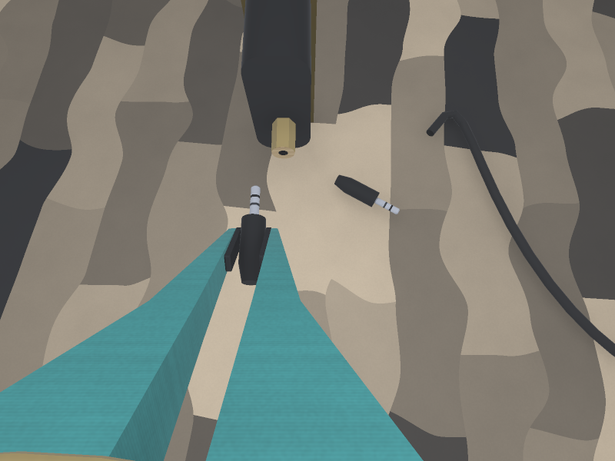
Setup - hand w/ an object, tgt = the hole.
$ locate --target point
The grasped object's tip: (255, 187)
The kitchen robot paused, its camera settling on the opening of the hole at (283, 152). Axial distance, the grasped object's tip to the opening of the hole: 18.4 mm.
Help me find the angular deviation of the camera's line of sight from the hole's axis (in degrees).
60.5 deg
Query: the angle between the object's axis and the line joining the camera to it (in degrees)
58.4 deg
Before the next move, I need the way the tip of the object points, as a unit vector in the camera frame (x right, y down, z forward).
[-0.01, -0.91, 0.42]
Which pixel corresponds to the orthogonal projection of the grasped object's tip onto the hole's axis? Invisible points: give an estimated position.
(282, 193)
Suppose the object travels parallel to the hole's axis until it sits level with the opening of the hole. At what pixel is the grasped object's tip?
(257, 145)
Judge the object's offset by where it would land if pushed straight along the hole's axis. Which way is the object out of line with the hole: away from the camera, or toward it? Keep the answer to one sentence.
It is out of line toward the camera.
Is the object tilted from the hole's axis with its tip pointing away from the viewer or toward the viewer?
away
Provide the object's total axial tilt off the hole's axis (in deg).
7.7 deg
